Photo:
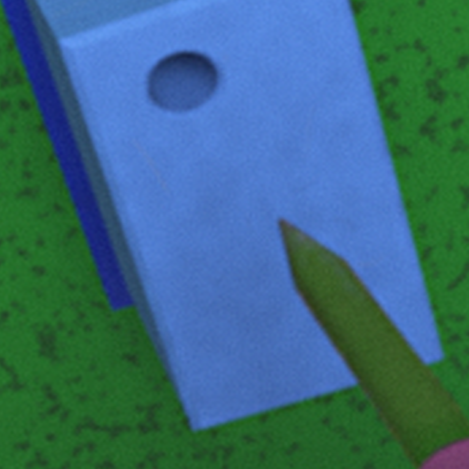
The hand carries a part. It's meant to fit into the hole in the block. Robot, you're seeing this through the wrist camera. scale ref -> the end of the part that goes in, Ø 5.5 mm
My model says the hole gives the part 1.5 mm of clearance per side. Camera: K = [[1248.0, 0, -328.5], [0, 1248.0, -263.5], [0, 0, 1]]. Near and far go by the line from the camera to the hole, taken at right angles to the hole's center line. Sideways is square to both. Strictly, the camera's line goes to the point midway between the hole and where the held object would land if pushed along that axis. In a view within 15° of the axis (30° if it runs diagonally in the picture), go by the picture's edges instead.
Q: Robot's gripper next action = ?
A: It's lined up and straight, so guide it straight in.
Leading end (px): (281, 221)
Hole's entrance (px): (184, 85)
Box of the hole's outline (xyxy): [149, 54, 220, 115]
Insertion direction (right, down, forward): [0.01, -0.30, 0.95]
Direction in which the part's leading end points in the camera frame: [0.01, -0.26, 0.96]
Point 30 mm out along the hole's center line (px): (303, 262)
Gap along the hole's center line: 25 mm
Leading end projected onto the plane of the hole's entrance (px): (185, 78)
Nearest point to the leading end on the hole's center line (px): (280, 229)
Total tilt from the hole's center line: 2°
